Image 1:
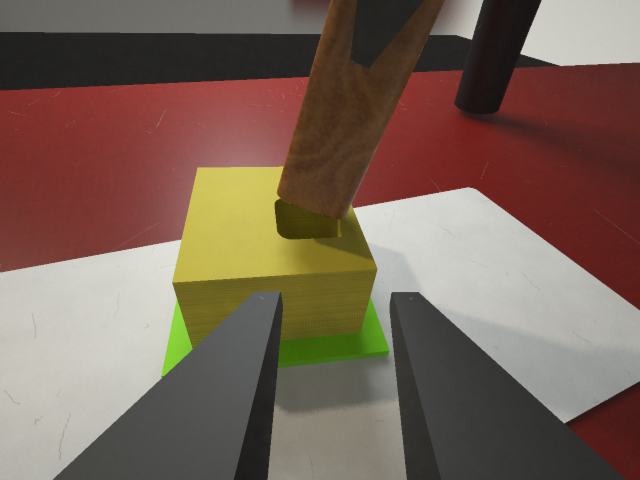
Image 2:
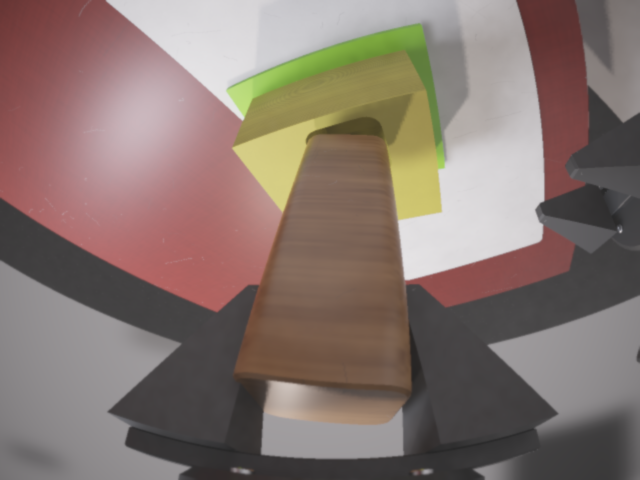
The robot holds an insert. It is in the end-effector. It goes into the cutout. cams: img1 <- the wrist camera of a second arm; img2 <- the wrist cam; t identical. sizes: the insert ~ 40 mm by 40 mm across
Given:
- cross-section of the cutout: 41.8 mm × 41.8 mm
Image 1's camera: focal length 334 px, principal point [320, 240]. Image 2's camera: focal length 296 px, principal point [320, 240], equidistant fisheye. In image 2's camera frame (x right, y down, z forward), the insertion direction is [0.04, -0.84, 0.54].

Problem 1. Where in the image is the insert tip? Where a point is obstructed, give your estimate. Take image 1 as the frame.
[314, 193]
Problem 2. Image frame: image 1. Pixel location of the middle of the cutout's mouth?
[310, 215]
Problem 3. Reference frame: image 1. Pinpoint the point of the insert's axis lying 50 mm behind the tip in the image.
[346, 108]
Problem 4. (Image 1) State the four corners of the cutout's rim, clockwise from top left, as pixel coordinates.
[273, 197], [337, 195], [352, 236], [278, 240]
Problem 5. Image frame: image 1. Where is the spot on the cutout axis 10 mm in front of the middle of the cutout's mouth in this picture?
[311, 201]
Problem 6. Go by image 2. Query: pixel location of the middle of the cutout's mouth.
[350, 152]
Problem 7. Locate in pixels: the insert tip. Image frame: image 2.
[346, 169]
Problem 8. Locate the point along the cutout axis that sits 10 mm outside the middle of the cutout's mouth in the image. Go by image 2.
[351, 164]
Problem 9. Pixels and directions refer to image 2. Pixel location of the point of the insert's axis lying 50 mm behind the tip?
[341, 234]
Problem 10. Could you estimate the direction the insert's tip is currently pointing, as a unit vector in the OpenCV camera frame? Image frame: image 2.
[0.12, -0.69, 0.72]
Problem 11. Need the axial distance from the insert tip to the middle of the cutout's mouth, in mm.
15 mm
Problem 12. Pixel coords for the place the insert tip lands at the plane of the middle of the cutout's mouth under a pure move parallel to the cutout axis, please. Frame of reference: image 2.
[346, 151]
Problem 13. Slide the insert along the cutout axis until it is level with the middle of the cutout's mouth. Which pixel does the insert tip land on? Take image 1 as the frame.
[313, 213]
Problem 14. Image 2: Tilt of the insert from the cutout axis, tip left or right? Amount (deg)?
right, 3°
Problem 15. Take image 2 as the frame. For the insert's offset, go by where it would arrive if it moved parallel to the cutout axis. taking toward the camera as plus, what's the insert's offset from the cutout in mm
+1 mm
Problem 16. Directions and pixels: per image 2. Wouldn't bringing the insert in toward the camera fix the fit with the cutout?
No
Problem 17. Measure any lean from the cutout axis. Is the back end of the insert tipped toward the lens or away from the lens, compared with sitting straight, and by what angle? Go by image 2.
Toward the lens, 14°
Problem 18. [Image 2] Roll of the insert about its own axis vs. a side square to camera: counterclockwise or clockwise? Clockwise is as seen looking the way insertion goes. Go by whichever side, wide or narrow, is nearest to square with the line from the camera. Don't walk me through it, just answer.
counterclockwise
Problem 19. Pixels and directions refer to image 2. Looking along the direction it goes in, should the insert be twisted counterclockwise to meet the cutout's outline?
Yes.
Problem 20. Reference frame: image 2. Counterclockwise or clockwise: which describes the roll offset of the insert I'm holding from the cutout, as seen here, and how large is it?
Clockwise, 18°.
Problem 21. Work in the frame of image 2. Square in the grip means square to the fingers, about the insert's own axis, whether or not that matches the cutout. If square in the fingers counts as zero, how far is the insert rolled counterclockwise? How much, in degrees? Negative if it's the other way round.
1
